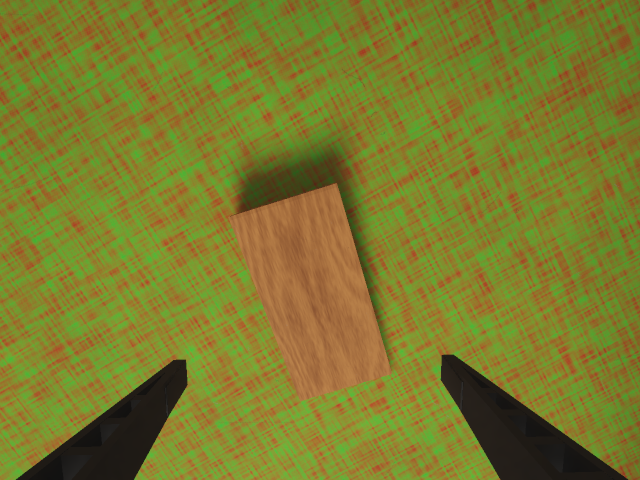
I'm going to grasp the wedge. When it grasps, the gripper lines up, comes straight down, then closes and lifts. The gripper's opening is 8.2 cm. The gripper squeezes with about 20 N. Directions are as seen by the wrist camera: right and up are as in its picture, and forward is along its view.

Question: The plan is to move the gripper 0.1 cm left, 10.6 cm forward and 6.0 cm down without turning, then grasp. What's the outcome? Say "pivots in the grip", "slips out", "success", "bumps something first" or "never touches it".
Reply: never touches it

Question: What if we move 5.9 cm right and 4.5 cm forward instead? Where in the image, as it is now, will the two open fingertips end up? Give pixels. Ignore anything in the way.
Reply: (356, 336) and (541, 333)

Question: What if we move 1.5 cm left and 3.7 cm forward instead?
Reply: (180, 342) and (377, 338)

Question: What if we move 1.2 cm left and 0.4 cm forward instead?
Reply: (155, 368) and (401, 363)
